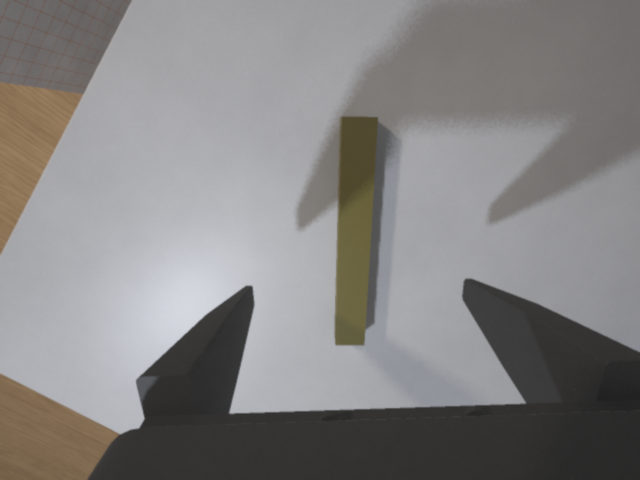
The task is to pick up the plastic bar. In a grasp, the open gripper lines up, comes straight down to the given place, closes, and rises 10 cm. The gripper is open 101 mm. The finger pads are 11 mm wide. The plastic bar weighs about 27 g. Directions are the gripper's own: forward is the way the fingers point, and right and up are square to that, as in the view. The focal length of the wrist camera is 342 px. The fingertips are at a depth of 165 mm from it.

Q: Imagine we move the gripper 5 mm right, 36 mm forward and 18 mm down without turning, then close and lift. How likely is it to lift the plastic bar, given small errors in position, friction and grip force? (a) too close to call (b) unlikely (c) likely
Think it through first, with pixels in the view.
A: Open fingertips: [274, 293] and [442, 288]
Their height above the table: 5 mm
Way in: clear.
The fingers overlap it by 8 mm from their tips.
Width at the pads: 17 mm
Once gripped, the pads press on it head-on.
Weight: about 27 g
Center of mass: [353, 239], 33 mm horizontally from the middle of where it's gripped
The pads can hold that.
Answer: c
